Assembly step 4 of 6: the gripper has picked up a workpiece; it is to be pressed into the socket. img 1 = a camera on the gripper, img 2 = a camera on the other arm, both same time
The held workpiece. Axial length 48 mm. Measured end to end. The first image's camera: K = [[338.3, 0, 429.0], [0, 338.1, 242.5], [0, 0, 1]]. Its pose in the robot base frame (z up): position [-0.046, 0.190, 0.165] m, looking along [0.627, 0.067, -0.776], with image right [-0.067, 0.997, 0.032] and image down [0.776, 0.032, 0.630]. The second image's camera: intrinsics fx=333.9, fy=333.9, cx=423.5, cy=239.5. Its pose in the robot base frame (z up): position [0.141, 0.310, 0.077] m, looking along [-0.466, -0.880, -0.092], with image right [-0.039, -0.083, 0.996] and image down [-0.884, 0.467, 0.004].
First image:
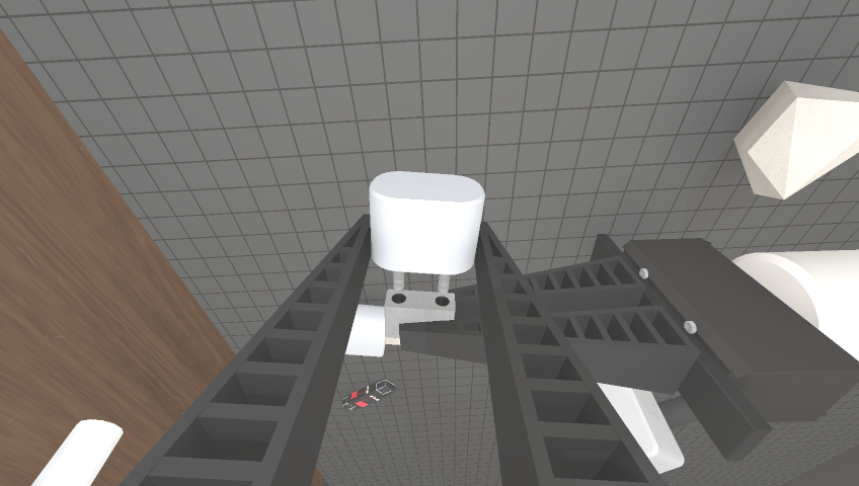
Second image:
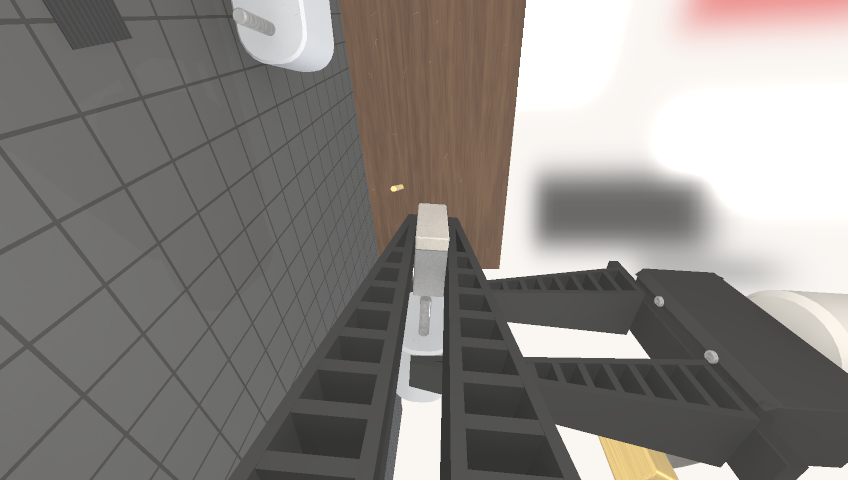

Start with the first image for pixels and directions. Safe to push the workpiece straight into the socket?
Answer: Yes. It's lined up and straight, so push it straight in.
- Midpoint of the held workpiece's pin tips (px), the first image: (420, 289)
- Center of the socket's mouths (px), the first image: (420, 299)
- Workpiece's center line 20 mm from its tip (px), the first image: (423, 251)
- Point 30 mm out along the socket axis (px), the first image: (424, 242)
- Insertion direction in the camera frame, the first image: [-0.06, 0.83, 0.55]
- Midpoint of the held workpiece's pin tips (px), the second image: (426, 283)
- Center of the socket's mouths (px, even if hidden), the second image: (428, 273)
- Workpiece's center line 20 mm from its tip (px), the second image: (423, 321)
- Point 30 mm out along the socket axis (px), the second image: (424, 329)
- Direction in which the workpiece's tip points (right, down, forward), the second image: [0.06, -0.88, -0.47]
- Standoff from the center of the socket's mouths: 5.6 mm
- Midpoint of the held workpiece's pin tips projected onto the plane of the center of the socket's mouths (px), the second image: (427, 272)
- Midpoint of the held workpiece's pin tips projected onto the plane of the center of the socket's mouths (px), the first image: (420, 299)
